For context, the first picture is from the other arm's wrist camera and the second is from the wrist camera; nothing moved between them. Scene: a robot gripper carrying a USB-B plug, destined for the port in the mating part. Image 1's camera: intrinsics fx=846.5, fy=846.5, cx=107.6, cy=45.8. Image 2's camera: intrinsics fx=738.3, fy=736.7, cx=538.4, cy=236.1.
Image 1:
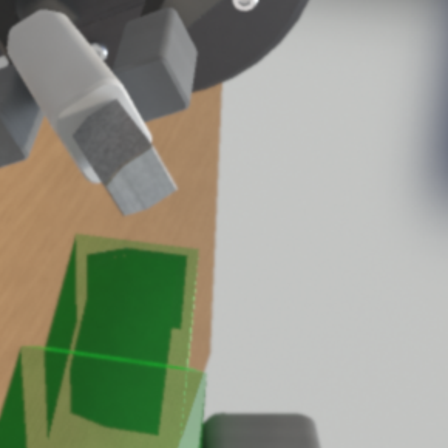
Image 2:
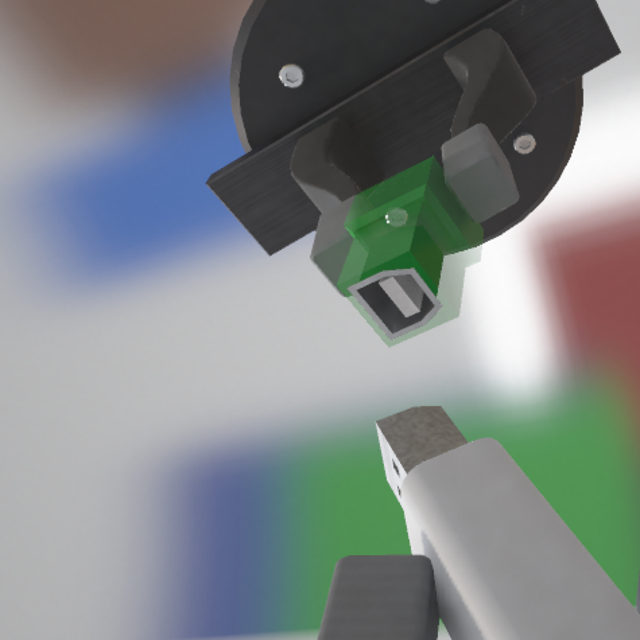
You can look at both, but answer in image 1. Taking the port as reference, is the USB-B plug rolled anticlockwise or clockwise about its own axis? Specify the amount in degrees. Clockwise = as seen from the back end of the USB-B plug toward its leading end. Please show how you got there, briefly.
Across its leading end, its midline runs from (114, 202) to (166, 168)
Matched to the port, that would run from (111, 191) to (168, 179)
So it's rolled about 26° clockwise
Answer: clockwise, 26°

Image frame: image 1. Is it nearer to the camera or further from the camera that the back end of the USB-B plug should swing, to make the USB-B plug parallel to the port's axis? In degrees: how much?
nearer, 10°

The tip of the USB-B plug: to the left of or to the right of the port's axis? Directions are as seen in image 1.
left

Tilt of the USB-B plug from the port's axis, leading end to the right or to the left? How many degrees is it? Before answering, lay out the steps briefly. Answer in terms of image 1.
Leading end at (140, 185)
30 mm back along its center line: (62, 73)
If it were straight, that would be at (166, 51)
The difference has a component of 98.4 px to the left
At about 6.78 px/mm, that's 98.4 / 6.78 = 14.5 mm
Its back end leans asin(14.5 / 30) = 29° that way, so its leading end points to the right
Answer: right, 29°

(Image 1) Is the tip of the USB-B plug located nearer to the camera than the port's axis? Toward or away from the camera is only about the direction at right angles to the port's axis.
no

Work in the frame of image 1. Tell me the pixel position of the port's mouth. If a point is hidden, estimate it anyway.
(135, 287)

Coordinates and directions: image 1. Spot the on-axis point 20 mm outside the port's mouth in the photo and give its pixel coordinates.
(159, 154)

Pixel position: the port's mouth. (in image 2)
(398, 301)

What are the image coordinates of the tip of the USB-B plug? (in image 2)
(412, 437)

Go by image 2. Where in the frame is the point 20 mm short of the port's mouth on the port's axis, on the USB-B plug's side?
(370, 413)

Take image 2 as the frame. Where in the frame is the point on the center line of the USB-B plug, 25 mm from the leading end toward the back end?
(520, 603)

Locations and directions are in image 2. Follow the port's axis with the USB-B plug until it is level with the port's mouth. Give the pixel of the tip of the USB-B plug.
(432, 322)

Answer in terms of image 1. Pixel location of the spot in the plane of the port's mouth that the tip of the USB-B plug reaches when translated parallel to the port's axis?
(113, 321)

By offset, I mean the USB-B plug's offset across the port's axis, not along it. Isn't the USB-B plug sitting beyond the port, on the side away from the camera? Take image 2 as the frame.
Yes

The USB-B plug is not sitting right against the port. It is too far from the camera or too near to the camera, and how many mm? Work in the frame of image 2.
Too far from the camera, by 2.4 mm.
